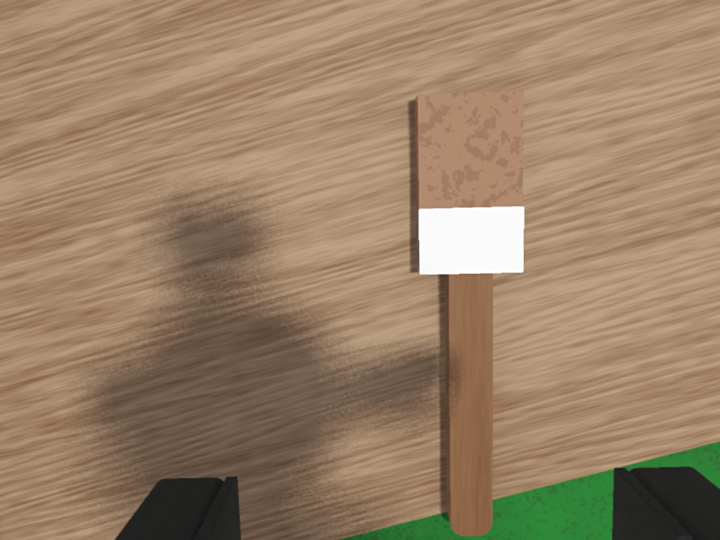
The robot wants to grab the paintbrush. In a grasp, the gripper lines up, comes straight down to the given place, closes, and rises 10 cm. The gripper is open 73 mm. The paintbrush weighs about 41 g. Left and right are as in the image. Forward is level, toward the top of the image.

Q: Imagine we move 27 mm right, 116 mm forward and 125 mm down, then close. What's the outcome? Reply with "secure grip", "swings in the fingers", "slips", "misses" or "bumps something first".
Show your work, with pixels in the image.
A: Open fingertips: (370, 59) and (558, 52)
Their height above the table: 11 mm
Way in: clear.
Between the pads: nothing. They close 6 mm to the side of it.
Answer: misses
